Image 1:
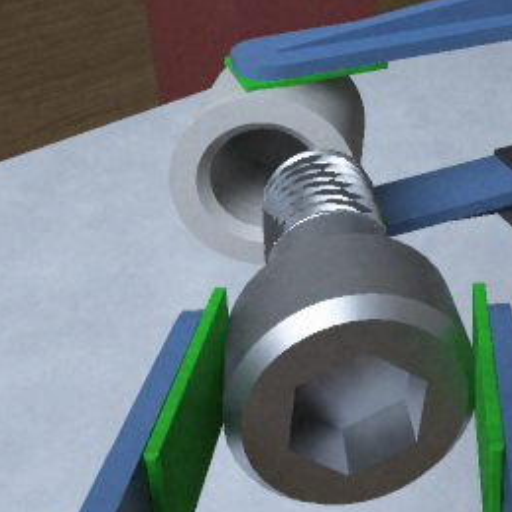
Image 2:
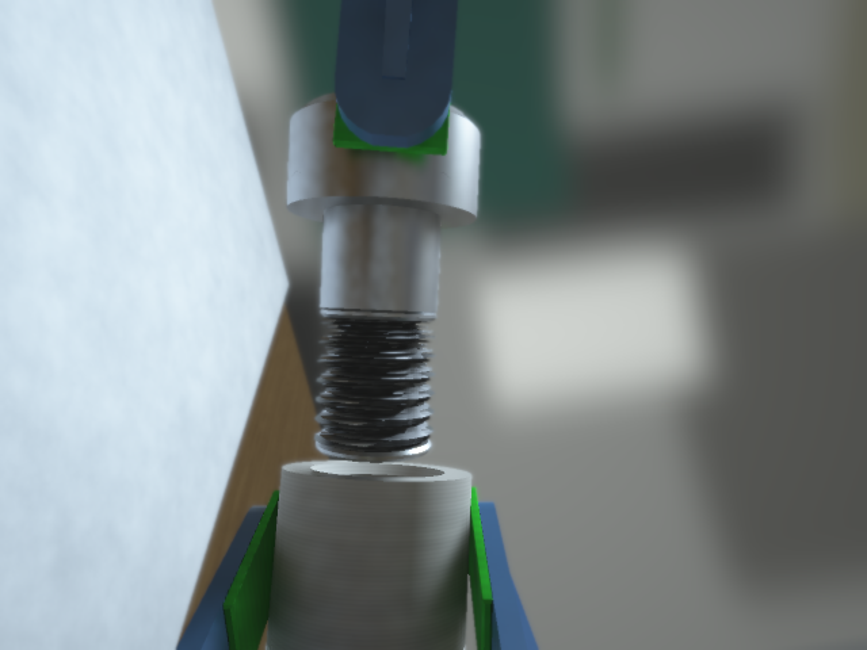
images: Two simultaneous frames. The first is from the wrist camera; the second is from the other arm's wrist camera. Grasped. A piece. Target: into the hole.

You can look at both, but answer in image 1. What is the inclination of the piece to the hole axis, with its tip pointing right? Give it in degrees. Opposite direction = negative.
-10.2
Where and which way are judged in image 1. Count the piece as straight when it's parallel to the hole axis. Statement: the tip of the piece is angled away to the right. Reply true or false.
false
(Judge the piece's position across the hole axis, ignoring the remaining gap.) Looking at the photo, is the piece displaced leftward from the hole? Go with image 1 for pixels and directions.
No
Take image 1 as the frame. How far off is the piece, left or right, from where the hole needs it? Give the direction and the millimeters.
10 mm right
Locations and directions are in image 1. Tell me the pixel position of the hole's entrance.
[264, 184]
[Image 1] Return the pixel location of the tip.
[318, 196]
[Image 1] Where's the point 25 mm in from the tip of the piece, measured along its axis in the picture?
[332, 275]
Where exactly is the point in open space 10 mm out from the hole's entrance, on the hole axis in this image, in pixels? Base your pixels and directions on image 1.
[254, 211]
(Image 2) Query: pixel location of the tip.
[373, 447]
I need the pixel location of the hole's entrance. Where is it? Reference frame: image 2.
[378, 469]
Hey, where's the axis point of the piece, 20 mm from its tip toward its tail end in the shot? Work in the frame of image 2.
[378, 328]
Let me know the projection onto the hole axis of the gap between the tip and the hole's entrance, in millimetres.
4
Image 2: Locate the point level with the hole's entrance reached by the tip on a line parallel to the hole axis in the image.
[372, 475]
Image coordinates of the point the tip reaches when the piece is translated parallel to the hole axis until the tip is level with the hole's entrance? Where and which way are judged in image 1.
[320, 184]
